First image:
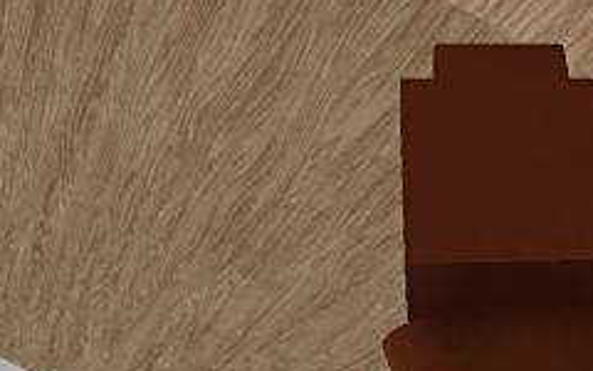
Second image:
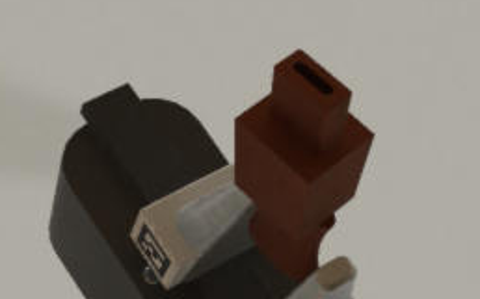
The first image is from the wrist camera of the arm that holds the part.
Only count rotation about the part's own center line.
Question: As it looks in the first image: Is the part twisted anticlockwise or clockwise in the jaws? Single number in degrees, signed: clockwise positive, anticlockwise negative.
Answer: +9
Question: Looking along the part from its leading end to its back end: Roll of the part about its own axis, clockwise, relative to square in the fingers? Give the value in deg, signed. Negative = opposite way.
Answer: -9
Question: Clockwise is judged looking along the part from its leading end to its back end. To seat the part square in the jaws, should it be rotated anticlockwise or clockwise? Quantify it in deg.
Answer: Clockwise, 9°
